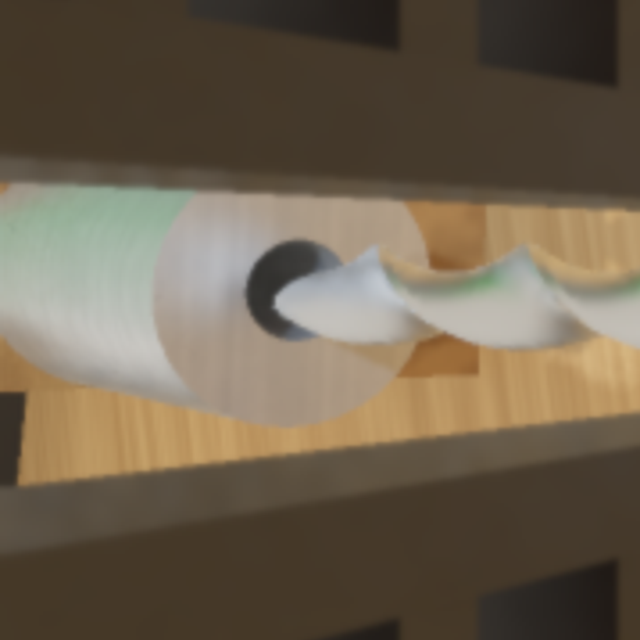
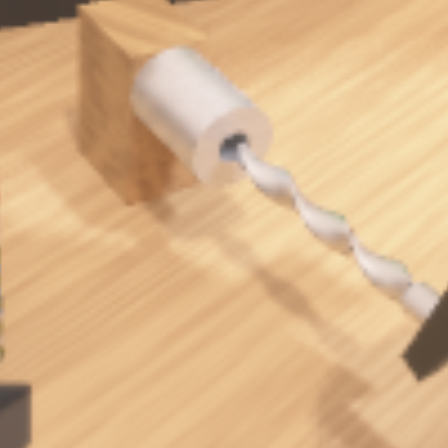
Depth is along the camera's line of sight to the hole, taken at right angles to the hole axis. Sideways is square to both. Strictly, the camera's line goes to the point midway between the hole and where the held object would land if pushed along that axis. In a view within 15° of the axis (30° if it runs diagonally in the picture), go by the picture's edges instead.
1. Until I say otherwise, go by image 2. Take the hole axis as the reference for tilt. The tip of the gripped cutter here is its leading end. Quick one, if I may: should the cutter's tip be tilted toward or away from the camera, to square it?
Away

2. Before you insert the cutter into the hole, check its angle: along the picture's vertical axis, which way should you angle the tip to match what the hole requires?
Up

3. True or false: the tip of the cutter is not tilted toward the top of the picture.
True

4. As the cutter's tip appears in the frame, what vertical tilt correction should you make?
Tip tilted up
